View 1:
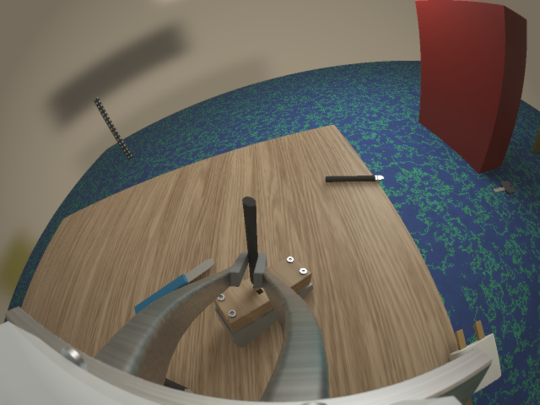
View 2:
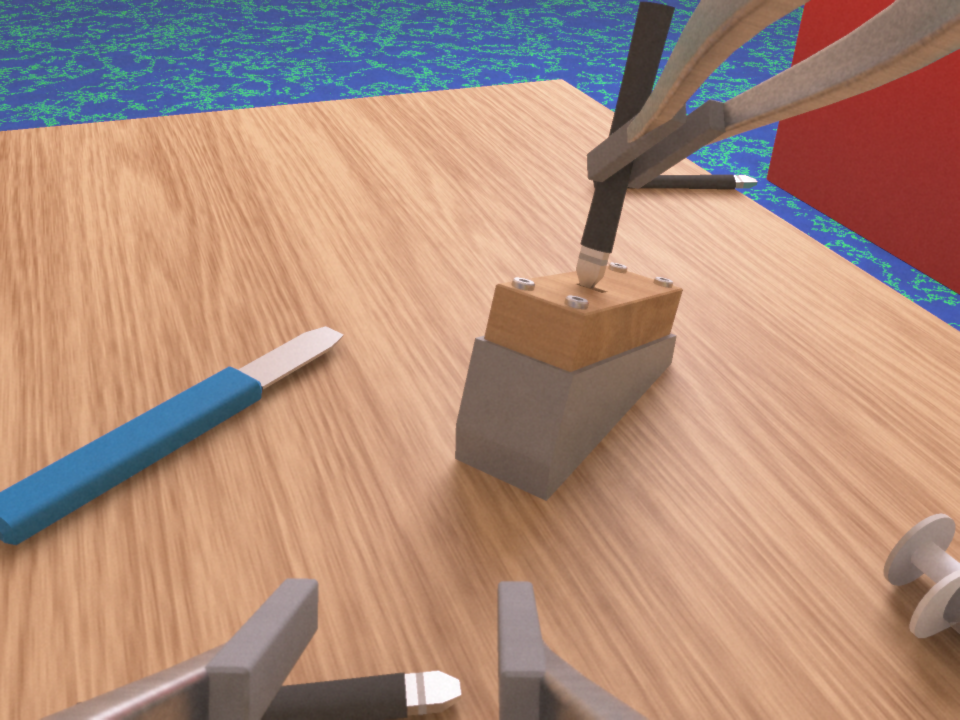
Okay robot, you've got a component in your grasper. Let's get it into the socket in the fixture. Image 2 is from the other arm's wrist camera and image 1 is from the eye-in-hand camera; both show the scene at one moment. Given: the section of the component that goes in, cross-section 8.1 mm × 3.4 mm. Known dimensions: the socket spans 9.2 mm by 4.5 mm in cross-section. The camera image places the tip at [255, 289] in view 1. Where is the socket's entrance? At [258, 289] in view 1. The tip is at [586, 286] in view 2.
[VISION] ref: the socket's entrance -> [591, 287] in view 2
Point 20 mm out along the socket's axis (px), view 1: [257, 273]
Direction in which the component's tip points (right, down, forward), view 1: [0.00, 0.84, 0.54]
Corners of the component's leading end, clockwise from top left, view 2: [579, 284], [582, 284], [592, 288], [589, 288]
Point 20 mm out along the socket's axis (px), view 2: [608, 222]
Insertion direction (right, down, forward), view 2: [-0.21, 0.93, 0.30]
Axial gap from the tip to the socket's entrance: 0 mm
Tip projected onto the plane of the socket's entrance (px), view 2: [586, 287]
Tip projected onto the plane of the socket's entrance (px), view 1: [255, 289]
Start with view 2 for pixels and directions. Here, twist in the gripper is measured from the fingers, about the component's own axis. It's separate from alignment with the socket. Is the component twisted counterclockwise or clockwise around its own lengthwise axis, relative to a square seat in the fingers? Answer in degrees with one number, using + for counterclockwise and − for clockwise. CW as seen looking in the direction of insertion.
29
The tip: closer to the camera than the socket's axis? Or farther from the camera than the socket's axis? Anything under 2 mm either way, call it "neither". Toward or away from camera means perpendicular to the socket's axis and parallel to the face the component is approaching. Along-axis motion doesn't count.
neither
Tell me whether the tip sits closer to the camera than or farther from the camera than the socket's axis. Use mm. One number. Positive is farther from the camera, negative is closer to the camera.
-1
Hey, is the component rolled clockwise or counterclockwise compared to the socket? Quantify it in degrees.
Clockwise, 9 degrees
